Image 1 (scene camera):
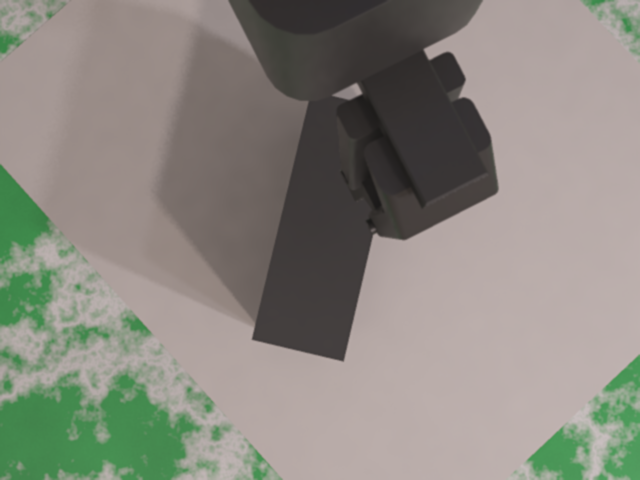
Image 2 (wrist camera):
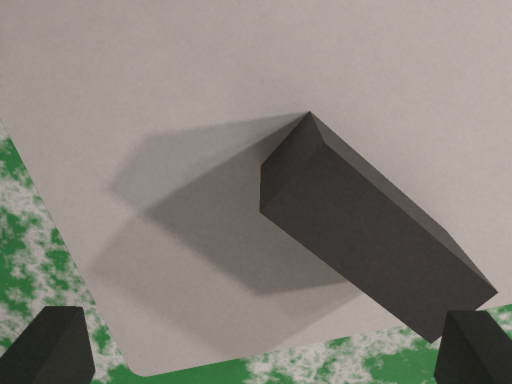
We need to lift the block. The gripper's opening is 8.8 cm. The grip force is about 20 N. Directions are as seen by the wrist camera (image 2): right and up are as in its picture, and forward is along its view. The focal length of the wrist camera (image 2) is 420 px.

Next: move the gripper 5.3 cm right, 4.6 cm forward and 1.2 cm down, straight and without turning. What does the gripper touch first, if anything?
Nothing

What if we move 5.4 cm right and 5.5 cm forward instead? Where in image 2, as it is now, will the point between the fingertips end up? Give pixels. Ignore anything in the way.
(401, 291)

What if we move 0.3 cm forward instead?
(263, 338)

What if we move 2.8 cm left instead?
(151, 343)

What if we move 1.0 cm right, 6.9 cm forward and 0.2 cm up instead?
(283, 277)

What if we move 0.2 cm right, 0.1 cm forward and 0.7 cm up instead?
(270, 316)

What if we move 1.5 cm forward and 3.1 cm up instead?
(263, 217)

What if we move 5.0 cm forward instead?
(261, 294)
